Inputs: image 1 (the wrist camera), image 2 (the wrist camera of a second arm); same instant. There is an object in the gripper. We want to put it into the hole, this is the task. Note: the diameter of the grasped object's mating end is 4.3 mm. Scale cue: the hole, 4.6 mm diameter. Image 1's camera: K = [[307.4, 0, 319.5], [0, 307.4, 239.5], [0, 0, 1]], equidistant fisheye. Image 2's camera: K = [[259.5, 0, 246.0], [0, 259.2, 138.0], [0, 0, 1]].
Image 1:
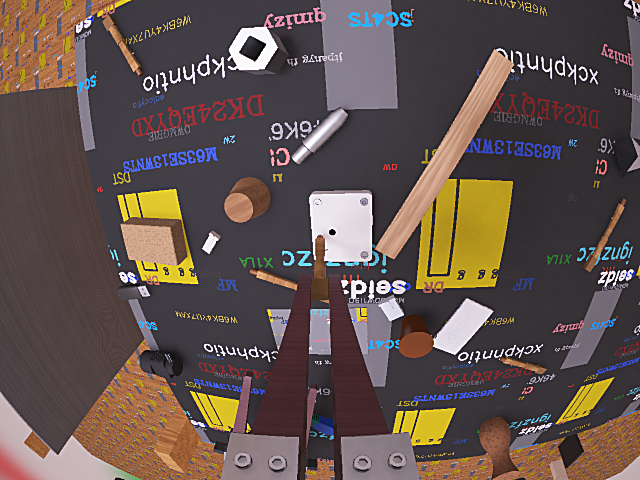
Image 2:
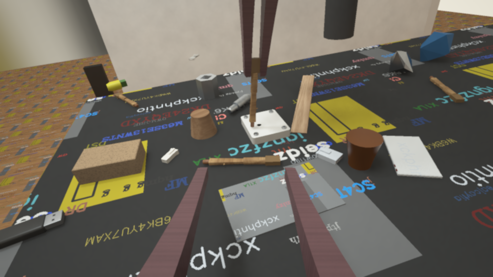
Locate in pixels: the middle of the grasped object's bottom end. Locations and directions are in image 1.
(319,237)
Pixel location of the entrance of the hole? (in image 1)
(332,232)
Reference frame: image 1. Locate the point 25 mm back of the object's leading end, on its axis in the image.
(319,253)
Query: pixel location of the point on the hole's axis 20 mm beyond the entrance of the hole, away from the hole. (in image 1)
(329,244)
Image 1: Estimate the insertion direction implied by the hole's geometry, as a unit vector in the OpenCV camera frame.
[0.13, -0.41, 0.90]
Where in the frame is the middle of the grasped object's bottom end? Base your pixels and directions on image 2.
(252,126)
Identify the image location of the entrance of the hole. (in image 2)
(259,124)
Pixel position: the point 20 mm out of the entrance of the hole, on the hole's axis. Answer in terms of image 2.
(257,108)
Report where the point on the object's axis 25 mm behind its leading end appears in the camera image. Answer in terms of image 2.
(253,105)
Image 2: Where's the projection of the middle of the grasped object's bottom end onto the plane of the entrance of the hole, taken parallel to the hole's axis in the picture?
(252,127)
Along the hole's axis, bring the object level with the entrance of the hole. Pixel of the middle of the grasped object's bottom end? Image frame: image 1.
(320,236)
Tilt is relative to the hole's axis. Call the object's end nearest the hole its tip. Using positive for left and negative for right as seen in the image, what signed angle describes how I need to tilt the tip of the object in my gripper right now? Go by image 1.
-7°
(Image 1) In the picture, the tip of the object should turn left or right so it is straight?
right
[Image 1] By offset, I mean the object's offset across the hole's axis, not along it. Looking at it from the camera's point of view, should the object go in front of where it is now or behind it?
front
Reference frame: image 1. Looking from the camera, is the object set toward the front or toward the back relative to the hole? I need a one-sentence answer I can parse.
It is set toward the back.
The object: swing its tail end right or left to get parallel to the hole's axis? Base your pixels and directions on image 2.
left
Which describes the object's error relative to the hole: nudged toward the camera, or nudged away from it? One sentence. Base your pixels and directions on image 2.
It's nudged toward the camera.
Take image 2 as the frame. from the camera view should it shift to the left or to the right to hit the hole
to the right
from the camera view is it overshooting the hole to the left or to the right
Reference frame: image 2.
to the left
